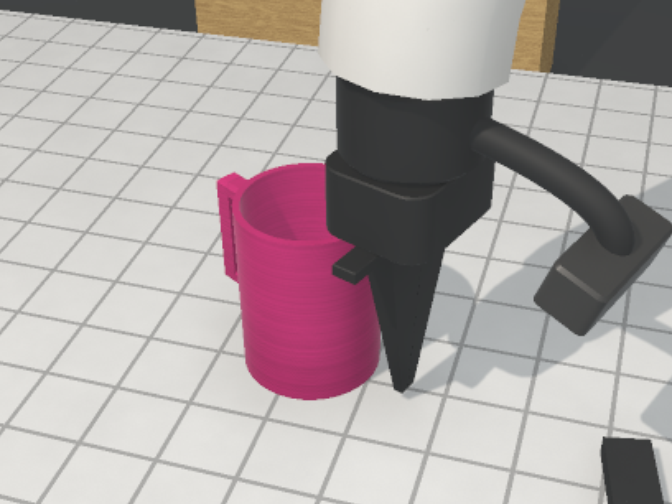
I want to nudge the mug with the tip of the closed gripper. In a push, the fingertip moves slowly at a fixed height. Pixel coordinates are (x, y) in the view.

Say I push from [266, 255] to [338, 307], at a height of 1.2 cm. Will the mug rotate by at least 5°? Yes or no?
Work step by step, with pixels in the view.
In the view, it goes mostly right.
The center of mass is at [301, 284]. Projected to the push's height, it's at [303, 328].
The push's line passes above the center of mass.
Pushing right, above the center of mass, turns it clockwise.
Answer: Yes
